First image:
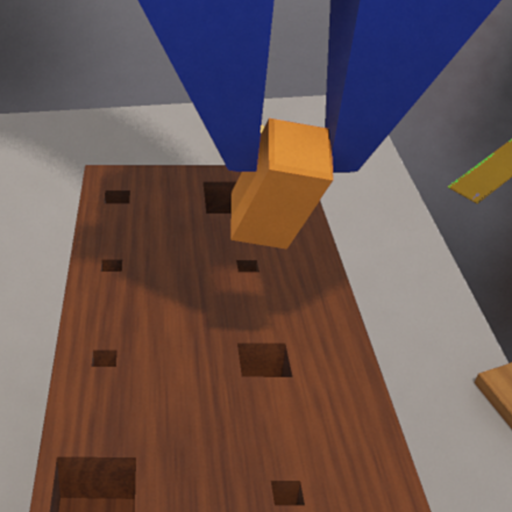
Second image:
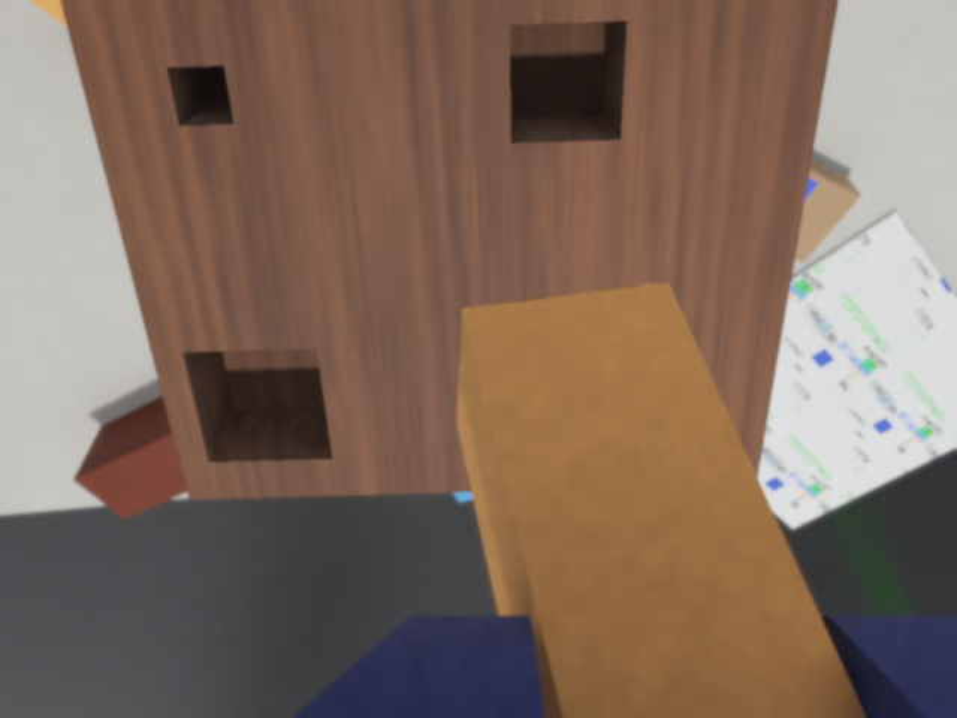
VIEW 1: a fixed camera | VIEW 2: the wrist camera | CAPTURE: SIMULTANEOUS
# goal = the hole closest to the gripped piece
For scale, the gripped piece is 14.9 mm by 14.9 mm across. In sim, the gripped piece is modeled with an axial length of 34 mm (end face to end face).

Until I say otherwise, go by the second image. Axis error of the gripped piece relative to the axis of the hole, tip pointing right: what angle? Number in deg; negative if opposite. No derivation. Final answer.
-11
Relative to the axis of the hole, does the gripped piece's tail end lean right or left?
right
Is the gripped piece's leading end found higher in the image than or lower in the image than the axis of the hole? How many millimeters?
10.5 mm lower
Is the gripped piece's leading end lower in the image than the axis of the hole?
yes
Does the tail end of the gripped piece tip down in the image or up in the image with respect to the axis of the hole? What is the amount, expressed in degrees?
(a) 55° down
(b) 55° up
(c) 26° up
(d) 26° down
d
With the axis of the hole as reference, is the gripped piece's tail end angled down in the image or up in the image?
down
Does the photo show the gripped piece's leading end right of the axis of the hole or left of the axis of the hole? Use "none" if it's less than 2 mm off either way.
left
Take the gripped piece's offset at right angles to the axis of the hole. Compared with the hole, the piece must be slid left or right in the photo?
Right
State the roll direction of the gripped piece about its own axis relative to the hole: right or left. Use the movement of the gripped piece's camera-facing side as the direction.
right
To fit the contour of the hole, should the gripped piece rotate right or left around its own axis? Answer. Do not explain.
left
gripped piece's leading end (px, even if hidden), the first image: (257, 222)
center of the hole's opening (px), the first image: (264, 359)
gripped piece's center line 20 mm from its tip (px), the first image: (281, 180)
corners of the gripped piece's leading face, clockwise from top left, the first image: (234, 197), (281, 205), (281, 246), (233, 239)
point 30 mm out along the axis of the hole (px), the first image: (271, 282)
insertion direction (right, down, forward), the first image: [0.02, 0.87, 0.50]
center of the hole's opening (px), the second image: (567, 84)
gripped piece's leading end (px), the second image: (550, 348)
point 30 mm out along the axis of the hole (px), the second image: (596, 133)
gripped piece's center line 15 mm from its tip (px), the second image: (607, 526)
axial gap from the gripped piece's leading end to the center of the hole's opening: 57.3 mm
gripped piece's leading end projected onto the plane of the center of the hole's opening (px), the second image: (517, 161)
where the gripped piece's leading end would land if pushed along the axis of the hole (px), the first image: (245, 382)
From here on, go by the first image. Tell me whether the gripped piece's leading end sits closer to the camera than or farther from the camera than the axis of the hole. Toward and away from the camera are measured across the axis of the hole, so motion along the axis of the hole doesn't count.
closer
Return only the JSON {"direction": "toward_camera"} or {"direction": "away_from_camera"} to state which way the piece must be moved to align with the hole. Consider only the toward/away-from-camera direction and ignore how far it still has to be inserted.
{"direction": "away_from_camera"}
